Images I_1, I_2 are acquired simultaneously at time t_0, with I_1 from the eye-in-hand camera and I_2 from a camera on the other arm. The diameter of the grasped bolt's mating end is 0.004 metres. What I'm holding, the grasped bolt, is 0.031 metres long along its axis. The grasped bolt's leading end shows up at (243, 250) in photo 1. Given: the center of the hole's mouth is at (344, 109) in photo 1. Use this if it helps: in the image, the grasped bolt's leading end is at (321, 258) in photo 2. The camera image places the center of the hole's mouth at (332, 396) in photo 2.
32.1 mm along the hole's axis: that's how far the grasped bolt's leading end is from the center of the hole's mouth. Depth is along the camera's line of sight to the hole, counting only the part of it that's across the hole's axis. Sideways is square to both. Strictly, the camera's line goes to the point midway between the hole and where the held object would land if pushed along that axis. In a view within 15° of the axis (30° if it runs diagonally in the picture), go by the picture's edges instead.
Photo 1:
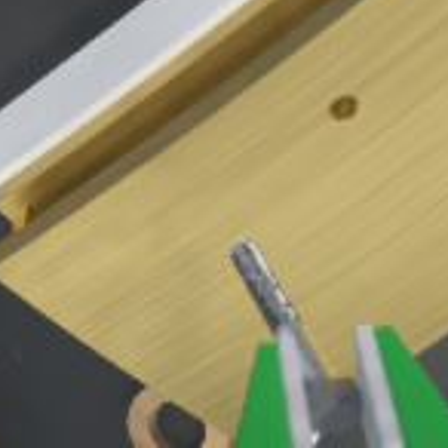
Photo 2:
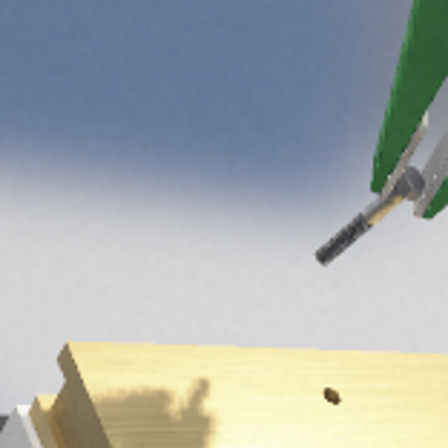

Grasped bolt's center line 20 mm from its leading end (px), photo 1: (302, 354)
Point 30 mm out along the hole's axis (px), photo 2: (396, 316)
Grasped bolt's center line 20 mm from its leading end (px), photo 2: (381, 206)
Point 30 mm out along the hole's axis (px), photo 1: (398, 221)
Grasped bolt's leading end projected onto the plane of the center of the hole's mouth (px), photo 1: (212, 121)
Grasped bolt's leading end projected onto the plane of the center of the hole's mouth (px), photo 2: (256, 350)

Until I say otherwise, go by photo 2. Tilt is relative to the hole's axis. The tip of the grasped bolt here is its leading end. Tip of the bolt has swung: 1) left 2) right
1

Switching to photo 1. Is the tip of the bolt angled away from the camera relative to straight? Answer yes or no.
no

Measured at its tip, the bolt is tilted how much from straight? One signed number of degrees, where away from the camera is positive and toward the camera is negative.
-5°
